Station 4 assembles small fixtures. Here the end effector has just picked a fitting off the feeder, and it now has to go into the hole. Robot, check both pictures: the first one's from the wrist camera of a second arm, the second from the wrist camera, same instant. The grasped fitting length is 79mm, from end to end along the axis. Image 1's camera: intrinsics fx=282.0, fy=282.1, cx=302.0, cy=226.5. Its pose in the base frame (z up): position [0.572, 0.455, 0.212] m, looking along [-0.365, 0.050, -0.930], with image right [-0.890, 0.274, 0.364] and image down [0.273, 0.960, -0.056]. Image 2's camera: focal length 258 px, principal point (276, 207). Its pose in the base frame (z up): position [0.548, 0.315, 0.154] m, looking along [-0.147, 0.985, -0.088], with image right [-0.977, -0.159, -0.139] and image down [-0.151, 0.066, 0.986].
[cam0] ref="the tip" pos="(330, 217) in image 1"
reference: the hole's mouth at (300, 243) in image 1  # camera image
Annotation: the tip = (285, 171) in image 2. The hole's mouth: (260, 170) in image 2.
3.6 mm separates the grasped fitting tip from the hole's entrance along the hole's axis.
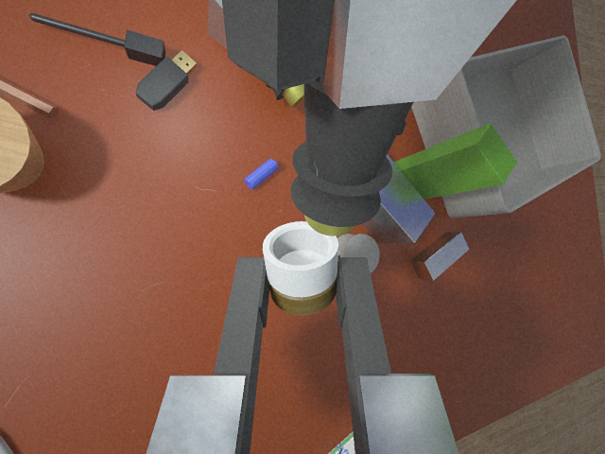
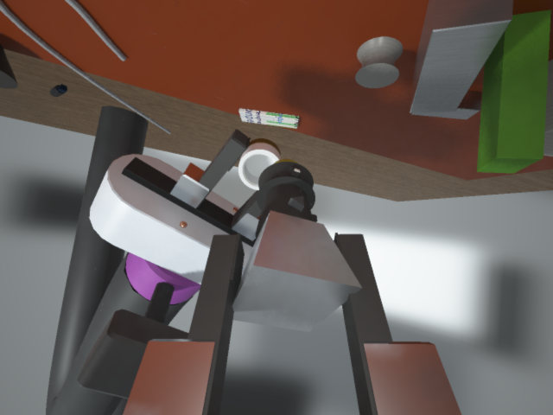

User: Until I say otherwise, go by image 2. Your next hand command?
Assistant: Swing the fitting's rear end 14 degrees nearer to the camera, pivoting on its tip. Move the fitting 14.9 mm to the left and 1.0 mm further from the camera. Then push it straight in.
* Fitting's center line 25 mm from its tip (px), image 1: (343, 159)
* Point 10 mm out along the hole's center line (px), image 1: (298, 219)
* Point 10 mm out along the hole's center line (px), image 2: (259, 177)
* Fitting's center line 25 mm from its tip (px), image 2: (285, 201)
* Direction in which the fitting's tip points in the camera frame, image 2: [0.02, -0.70, 0.71]
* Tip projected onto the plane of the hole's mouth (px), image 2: (285, 169)
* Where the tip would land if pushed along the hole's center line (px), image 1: (330, 225)
